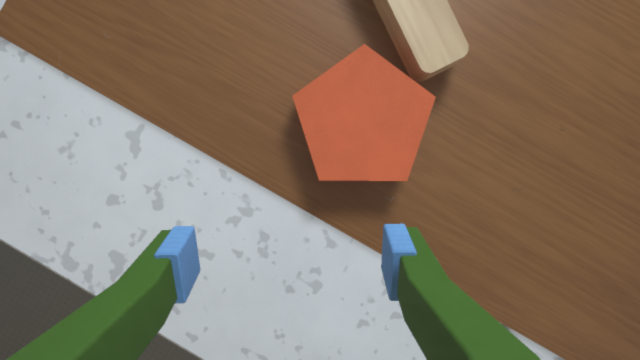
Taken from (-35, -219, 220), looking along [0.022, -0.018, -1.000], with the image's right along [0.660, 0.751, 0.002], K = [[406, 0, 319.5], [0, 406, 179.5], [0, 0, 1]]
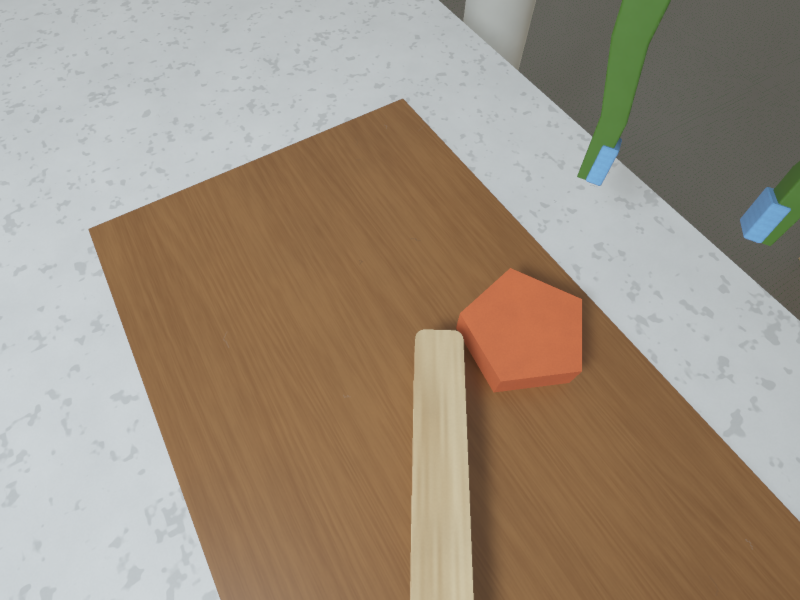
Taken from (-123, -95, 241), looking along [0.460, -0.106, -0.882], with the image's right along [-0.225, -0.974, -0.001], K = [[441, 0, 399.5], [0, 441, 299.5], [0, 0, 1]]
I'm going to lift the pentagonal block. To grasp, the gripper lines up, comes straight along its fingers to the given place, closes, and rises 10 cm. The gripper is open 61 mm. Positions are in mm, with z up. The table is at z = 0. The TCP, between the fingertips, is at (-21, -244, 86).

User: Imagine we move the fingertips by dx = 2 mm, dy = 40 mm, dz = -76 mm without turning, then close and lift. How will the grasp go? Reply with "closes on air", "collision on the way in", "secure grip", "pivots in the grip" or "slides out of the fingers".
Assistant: secure grip

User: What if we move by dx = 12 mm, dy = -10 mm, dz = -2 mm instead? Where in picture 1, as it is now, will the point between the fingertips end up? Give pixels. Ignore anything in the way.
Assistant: (293, 293)

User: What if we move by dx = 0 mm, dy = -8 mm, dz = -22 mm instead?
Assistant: (278, 250)
